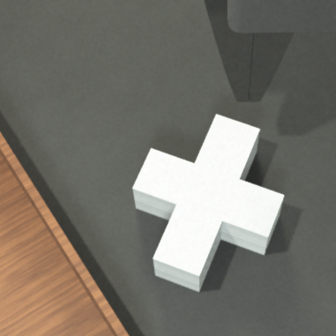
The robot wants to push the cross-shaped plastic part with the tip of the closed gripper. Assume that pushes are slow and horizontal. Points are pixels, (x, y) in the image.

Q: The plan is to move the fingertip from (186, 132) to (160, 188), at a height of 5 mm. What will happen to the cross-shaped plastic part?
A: It slides, and turns counterclockwise by about 15° (seen from above).
